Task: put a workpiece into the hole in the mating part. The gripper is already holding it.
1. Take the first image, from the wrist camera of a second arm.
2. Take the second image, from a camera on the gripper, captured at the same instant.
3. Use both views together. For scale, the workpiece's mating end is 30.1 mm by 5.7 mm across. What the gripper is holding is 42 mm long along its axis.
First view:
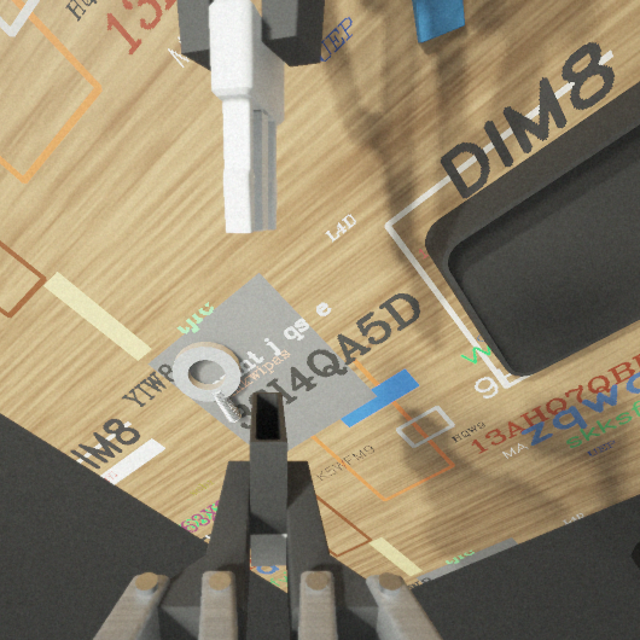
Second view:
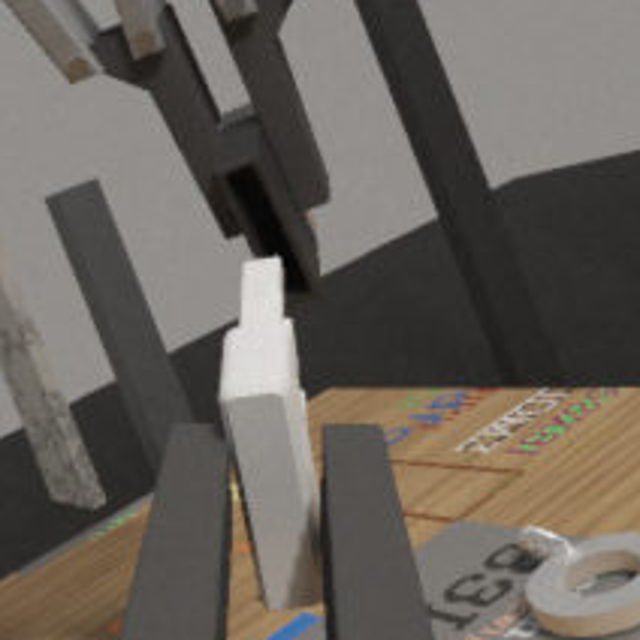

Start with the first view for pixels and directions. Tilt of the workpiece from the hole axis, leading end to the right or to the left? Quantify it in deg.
0 degrees
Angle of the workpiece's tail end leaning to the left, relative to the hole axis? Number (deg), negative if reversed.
0
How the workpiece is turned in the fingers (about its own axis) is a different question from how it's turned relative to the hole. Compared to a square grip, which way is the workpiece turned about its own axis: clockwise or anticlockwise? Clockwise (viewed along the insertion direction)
anticlockwise
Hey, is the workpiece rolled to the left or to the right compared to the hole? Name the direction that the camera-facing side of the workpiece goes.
left
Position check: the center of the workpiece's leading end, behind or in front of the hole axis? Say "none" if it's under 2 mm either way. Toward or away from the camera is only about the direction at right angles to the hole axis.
in front
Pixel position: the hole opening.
[267, 414]
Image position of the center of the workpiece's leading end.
[253, 230]
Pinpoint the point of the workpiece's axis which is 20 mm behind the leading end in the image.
[253, 142]
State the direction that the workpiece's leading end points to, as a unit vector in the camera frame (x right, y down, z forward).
[0.00, 0.96, 0.28]
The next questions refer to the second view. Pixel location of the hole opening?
[268, 235]
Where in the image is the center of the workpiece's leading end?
[275, 335]
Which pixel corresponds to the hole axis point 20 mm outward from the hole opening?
[268, 279]
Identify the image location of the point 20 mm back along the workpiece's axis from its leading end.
[275, 405]
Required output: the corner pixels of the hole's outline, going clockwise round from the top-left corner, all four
[222, 175], [253, 163], [312, 292], [283, 303]
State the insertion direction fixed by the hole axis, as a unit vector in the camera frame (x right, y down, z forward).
[0.01, -0.35, 0.94]
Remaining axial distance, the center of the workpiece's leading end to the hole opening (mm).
51.1 mm
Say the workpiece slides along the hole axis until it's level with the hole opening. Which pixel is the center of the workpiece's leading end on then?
[275, 210]
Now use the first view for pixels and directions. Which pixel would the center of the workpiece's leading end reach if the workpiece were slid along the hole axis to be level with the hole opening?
[255, 421]
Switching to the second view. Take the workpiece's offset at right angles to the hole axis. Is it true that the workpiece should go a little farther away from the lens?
Yes
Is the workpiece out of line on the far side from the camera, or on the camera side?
On the camera side, 5.5 mm.
